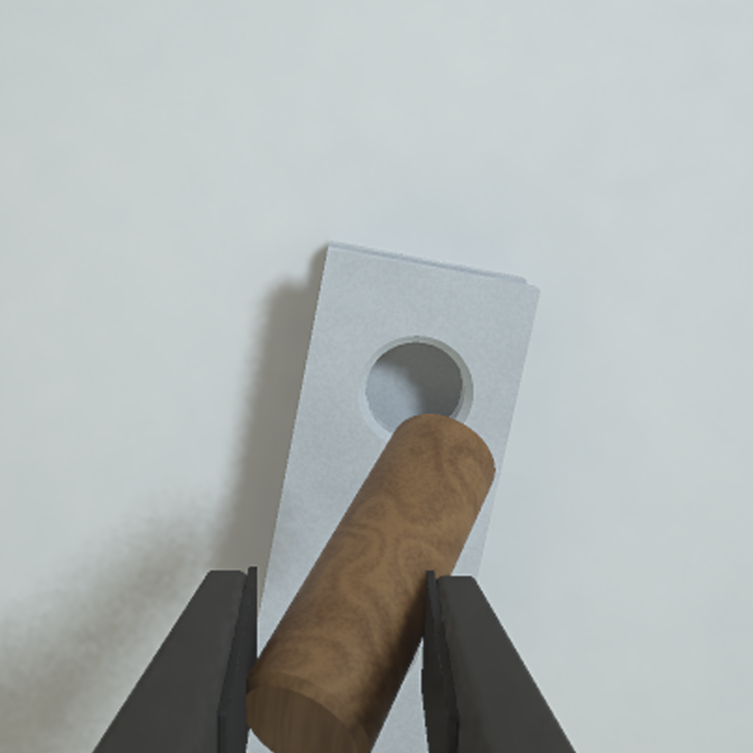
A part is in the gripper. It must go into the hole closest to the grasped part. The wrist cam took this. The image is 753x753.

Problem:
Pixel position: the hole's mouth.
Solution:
(415, 392)

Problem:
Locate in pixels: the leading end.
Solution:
(444, 454)

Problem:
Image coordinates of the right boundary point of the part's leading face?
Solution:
(490, 467)

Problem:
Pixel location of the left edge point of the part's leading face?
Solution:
(400, 441)

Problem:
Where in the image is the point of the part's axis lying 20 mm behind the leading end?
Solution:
(394, 549)

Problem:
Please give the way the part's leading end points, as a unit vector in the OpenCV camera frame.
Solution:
[0.40, -0.51, 0.76]

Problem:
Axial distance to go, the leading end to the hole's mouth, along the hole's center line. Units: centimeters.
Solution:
Hard to tell from nearly end-on: probably 4.1 to 6.2 cm. A side view would help.

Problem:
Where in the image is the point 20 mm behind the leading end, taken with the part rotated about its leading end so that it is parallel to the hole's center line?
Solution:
(459, 500)

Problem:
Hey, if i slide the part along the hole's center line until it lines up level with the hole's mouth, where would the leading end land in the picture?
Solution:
(421, 381)

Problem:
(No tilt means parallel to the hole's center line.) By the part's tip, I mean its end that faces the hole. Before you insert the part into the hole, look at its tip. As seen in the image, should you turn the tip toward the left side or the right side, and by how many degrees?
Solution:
The left side, 23 degrees

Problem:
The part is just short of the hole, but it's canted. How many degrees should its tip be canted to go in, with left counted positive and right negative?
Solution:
+23°

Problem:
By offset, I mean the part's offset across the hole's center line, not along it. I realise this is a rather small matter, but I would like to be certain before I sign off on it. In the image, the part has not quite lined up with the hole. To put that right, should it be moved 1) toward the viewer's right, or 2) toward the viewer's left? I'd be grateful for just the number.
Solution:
2

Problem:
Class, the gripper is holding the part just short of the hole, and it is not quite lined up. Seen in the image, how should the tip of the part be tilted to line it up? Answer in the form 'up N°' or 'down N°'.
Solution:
down 23°

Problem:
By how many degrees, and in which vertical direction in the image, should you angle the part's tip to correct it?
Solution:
23° down

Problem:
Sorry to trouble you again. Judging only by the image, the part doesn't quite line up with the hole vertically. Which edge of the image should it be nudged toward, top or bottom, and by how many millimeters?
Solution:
Bottom, 2 mm
